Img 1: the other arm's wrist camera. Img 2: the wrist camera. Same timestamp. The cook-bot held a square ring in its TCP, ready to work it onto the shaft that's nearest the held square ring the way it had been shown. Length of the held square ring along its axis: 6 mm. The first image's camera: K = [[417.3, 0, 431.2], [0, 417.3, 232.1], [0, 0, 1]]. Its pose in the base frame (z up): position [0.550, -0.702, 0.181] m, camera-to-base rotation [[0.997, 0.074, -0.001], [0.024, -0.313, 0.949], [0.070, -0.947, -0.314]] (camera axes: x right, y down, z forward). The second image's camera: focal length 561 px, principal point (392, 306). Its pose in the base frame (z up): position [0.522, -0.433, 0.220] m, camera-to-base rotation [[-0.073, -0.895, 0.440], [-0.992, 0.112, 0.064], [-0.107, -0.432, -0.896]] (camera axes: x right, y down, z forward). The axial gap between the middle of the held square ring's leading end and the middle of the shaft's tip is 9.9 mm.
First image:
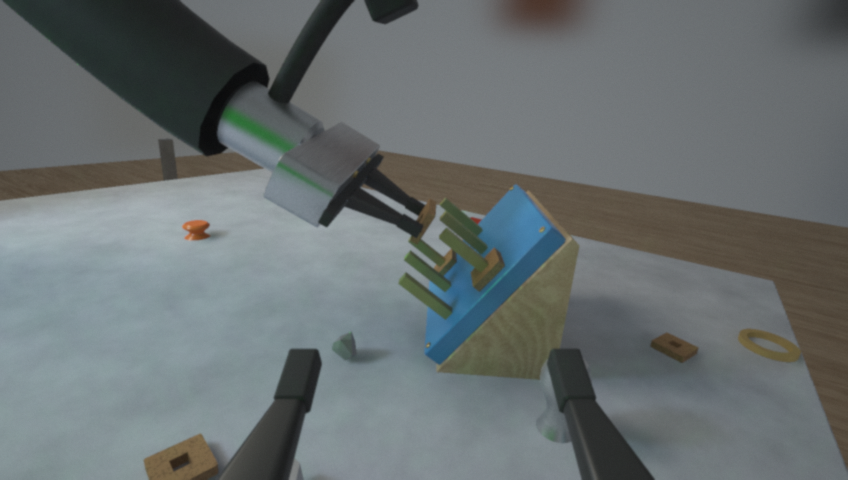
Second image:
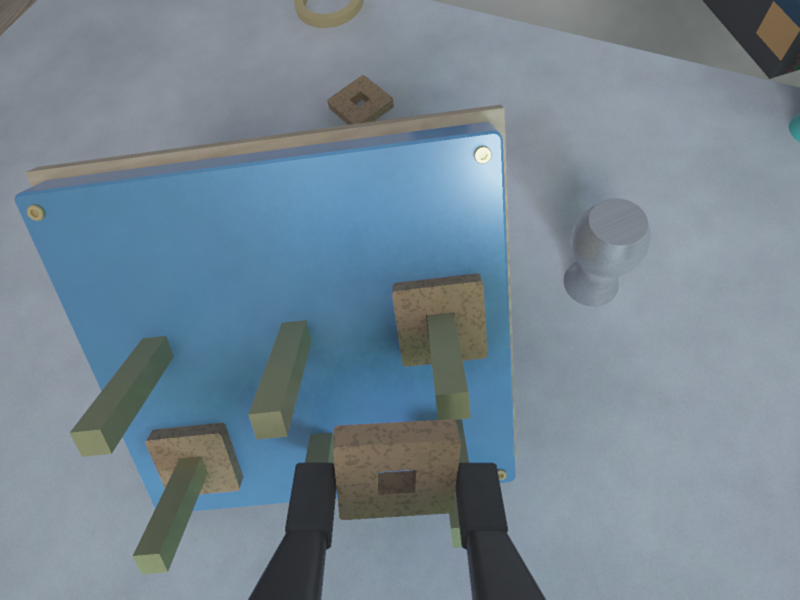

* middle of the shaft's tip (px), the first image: (442, 232)
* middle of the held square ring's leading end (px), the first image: (427, 223)
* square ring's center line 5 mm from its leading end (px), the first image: (421, 219)
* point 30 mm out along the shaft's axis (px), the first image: (408, 204)
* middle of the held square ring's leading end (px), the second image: (394, 460)
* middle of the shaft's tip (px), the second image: (453, 406)
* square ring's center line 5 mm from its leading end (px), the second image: (396, 479)
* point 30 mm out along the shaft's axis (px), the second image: (468, 509)
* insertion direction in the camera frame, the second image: [0.00, -0.47, 0.88]
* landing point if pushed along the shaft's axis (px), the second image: (394, 430)
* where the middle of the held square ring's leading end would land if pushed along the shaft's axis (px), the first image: (437, 231)
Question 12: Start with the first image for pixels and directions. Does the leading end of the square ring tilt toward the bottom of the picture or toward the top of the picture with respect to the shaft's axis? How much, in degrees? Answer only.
up, 11°
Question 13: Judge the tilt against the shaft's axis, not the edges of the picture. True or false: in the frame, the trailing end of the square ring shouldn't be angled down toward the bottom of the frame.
True
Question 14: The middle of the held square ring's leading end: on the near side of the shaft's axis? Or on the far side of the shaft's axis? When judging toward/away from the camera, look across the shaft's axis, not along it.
far side
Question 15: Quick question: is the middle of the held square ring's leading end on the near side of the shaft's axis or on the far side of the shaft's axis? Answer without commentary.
far side
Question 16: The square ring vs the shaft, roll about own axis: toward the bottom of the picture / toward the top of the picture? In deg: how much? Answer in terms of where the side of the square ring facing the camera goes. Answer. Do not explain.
down, 7°
